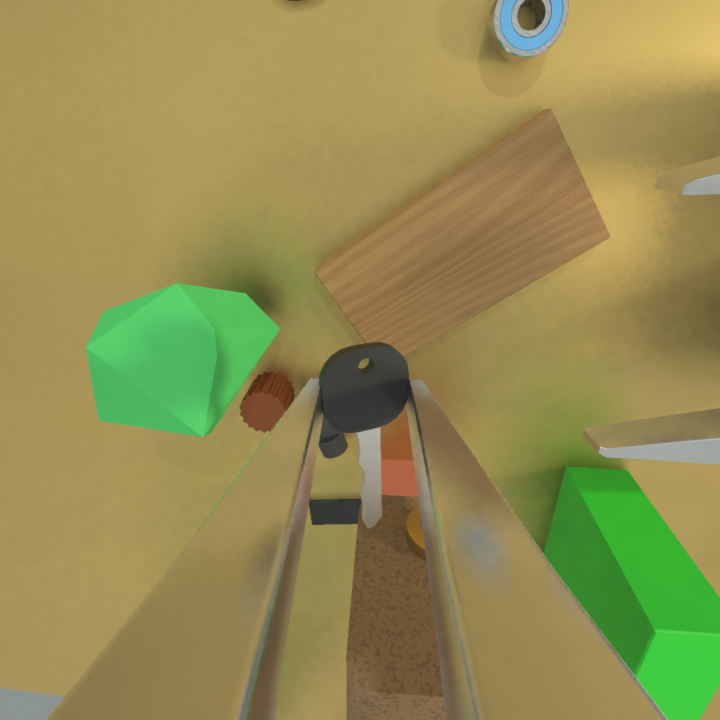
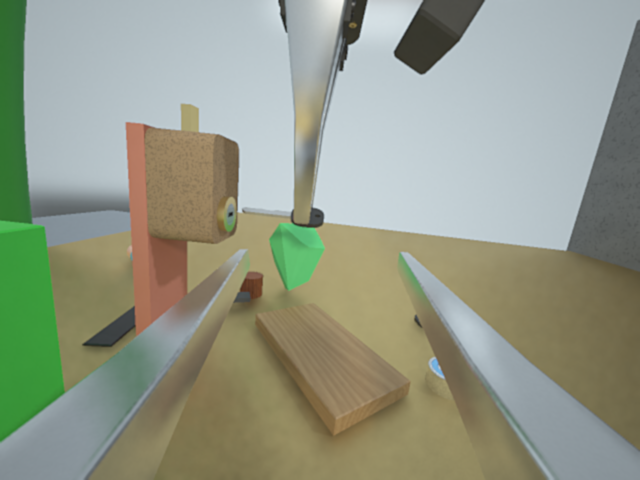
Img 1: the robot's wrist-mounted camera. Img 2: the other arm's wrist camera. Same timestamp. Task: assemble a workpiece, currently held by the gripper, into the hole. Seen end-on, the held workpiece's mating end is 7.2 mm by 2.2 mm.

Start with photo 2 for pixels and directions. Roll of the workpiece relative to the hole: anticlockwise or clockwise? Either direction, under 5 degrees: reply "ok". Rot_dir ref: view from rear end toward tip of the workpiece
anticlockwise
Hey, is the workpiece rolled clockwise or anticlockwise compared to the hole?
anticlockwise
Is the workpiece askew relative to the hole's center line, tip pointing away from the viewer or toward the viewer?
toward
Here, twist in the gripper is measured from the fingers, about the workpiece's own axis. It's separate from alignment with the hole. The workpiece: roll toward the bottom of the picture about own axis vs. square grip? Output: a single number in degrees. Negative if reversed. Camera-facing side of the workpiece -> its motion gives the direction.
21
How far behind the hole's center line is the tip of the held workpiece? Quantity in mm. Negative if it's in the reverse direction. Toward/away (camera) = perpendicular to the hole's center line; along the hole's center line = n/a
21.2
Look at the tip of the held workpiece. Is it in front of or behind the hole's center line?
behind
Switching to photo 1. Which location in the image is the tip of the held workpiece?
(369, 524)
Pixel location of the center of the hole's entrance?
(442, 526)
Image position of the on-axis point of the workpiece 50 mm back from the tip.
(364, 372)
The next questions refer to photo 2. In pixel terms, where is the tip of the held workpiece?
(242, 209)
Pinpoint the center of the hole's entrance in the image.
(230, 214)
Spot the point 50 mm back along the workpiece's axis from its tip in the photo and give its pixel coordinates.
(314, 217)
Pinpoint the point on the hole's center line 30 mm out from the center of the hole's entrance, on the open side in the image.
(279, 219)
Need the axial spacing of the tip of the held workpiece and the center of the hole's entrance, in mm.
0.2 mm
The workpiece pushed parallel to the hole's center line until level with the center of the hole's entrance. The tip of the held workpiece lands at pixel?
(241, 209)
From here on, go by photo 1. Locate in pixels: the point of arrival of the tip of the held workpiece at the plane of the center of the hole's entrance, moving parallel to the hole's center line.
(369, 525)
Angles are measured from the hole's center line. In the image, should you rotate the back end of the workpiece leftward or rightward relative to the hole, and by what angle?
Rightward, 3°
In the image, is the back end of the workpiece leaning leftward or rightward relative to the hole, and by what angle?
Leftward, 3°
